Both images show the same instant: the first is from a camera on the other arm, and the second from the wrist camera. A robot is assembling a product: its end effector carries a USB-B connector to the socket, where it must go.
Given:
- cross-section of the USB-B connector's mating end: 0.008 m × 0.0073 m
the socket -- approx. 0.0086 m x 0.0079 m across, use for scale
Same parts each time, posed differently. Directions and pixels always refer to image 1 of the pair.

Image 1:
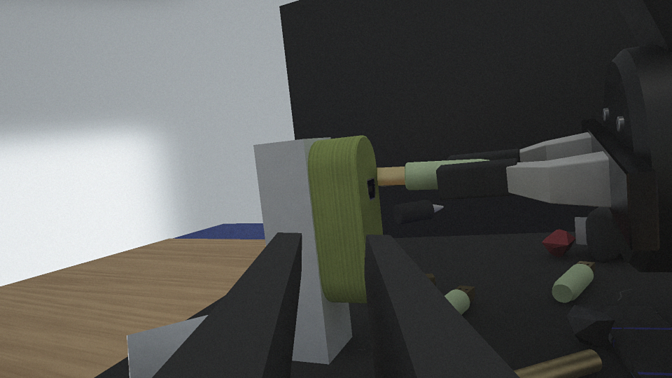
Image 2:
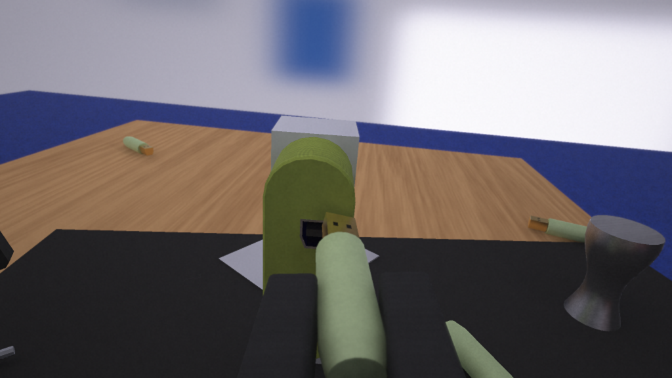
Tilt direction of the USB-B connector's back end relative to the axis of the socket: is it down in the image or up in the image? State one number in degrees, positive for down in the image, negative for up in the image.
2
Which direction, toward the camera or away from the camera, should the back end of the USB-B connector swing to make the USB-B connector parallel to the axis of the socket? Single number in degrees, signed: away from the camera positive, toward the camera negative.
-4
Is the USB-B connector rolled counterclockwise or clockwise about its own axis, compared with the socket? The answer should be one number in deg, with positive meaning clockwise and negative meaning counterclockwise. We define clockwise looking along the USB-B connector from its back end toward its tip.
11
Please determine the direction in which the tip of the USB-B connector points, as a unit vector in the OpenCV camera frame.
[-0.94, 0.03, 0.34]

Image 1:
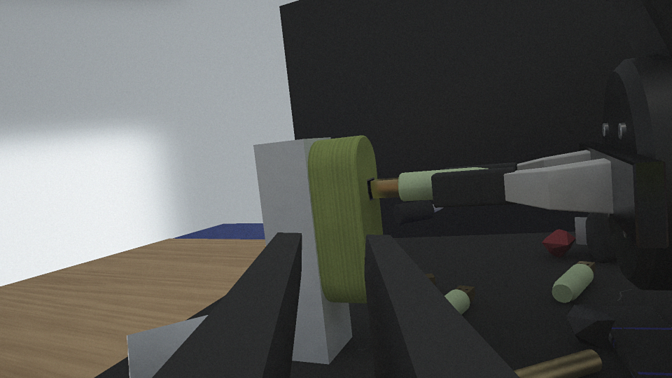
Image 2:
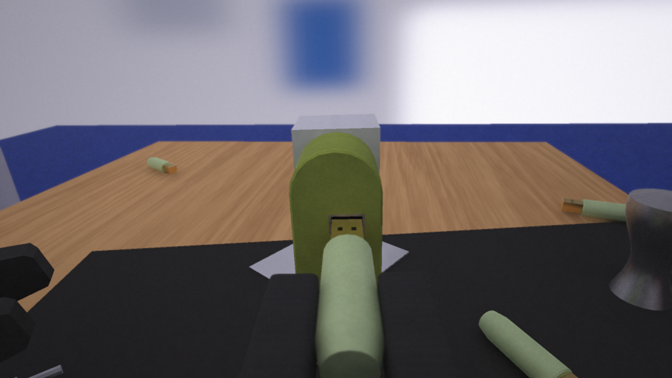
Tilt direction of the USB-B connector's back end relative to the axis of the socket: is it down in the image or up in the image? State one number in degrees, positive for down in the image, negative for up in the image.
0
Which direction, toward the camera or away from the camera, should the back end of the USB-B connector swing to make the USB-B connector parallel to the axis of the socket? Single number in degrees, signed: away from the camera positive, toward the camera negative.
0
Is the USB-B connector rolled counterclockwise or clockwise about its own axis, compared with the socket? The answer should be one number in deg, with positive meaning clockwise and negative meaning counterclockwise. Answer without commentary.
0
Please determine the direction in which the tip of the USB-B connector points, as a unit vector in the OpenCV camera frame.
[-0.91, 0.06, 0.40]

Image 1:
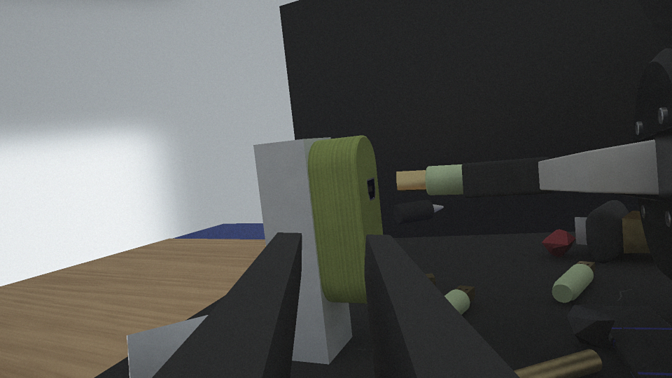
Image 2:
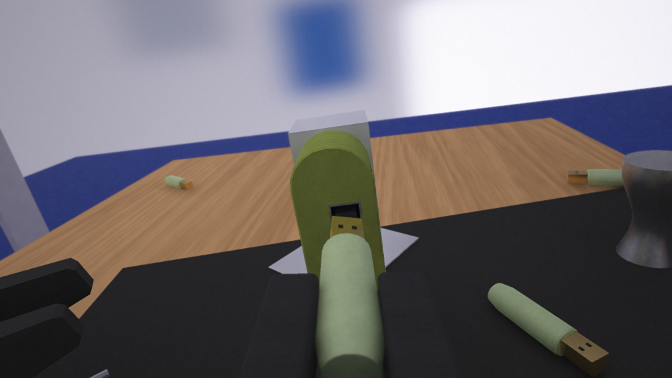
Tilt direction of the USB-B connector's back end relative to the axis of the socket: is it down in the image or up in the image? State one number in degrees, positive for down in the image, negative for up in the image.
2
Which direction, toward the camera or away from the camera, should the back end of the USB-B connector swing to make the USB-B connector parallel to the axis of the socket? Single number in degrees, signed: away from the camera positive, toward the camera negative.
-1
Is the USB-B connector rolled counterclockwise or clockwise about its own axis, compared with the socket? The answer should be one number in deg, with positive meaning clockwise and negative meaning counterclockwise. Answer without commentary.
14
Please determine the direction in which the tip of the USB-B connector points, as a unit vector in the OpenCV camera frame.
[-0.92, 0.04, 0.39]

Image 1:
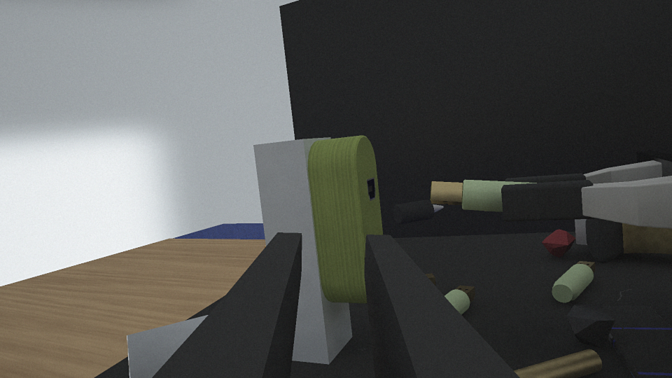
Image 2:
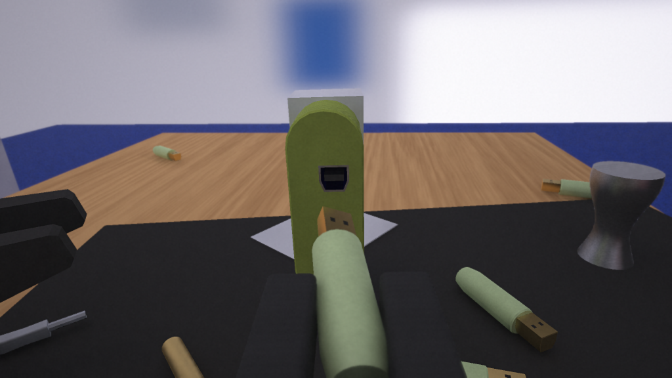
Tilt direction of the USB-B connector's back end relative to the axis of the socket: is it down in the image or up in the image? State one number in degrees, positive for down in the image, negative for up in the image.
7
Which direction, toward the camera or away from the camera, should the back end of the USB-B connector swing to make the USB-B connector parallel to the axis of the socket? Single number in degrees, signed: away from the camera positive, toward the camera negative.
-7
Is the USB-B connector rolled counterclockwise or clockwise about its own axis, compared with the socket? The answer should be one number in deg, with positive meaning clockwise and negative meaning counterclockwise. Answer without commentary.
23
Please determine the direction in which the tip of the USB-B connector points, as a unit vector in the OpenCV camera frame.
[-0.96, -0.05, 0.28]

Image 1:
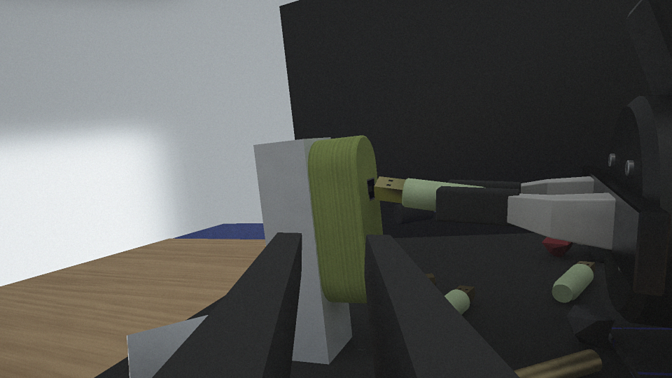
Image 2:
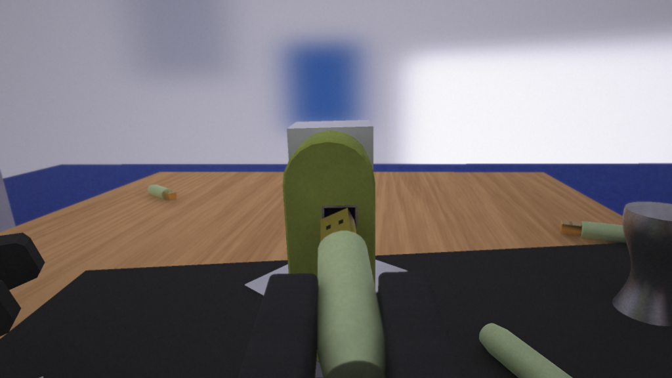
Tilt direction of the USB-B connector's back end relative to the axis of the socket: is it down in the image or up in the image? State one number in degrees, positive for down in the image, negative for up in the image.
11
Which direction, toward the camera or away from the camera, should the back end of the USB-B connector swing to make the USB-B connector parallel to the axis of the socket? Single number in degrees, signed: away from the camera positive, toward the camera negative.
-5
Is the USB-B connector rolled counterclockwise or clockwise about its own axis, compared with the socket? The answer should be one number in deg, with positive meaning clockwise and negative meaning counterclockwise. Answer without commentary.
-24
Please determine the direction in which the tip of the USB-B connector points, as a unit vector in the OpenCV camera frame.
[-0.94, -0.12, 0.32]
